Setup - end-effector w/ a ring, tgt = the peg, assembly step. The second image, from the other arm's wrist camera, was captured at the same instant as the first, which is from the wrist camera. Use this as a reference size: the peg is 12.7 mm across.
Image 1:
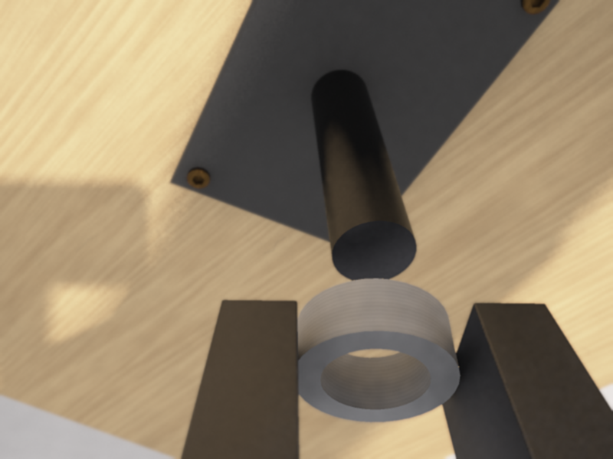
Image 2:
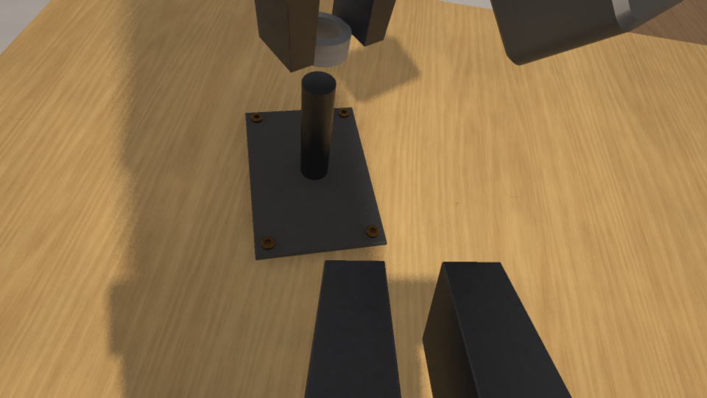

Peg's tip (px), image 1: (374, 253)
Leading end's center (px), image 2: (318, 49)

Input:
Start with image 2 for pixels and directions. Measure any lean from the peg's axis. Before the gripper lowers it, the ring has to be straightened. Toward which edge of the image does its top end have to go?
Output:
Left
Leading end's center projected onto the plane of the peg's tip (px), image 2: (317, 75)
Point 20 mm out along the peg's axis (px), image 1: (399, 368)
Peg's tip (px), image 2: (318, 82)
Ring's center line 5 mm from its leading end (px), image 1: (373, 359)
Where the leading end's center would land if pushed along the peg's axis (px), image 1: (361, 270)
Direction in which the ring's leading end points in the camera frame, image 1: [0.04, -0.67, 0.74]
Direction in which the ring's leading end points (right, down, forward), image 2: [-0.17, 0.61, 0.78]
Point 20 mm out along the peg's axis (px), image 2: (321, 33)

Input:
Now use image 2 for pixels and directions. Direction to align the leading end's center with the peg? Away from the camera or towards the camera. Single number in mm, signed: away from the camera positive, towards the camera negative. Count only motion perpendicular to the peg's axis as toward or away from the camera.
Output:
-3.7

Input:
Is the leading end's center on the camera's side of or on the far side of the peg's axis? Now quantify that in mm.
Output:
3.7 mm to the far side
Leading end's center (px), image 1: (372, 328)

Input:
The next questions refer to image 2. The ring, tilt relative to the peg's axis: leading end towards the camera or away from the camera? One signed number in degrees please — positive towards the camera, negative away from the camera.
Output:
5

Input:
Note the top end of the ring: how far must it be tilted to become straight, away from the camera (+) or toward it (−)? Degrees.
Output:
-5°
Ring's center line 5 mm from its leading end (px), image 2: (320, 36)
